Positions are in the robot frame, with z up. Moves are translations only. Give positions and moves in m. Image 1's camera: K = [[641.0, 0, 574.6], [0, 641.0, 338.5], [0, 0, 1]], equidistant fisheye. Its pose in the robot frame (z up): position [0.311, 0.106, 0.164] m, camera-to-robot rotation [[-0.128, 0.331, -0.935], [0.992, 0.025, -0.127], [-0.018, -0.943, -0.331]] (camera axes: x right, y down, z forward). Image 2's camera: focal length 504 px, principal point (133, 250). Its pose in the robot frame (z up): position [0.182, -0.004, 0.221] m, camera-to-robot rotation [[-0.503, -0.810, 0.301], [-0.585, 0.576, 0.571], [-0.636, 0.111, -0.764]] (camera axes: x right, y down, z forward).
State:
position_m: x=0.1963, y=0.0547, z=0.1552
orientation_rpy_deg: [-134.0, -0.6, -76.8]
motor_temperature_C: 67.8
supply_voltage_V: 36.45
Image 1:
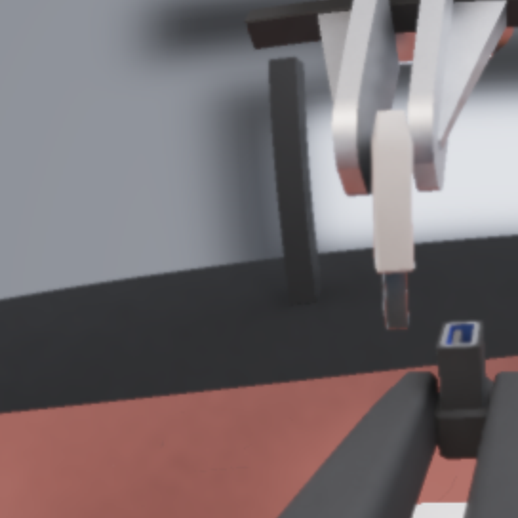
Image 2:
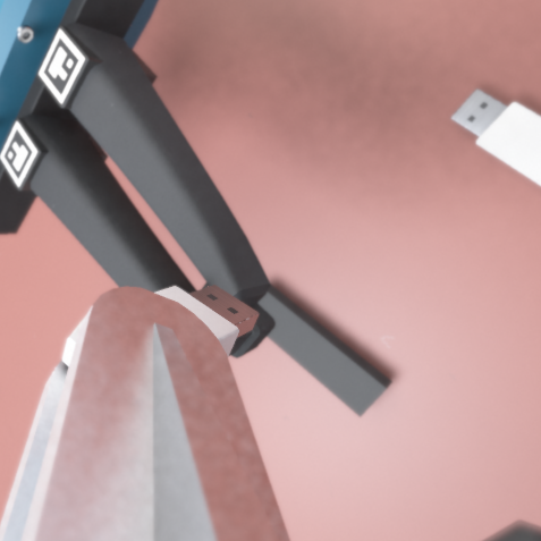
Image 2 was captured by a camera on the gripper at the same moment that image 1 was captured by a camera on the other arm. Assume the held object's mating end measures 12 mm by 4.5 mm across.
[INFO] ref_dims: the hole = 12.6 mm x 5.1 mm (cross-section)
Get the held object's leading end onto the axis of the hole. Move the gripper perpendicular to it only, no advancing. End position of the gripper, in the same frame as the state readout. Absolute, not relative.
x=0.1973, y=0.0691, z=0.1551

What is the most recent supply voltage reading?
36.45 V

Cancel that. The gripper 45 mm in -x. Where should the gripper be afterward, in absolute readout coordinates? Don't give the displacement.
x=0.1513, y=0.0547, z=0.1552
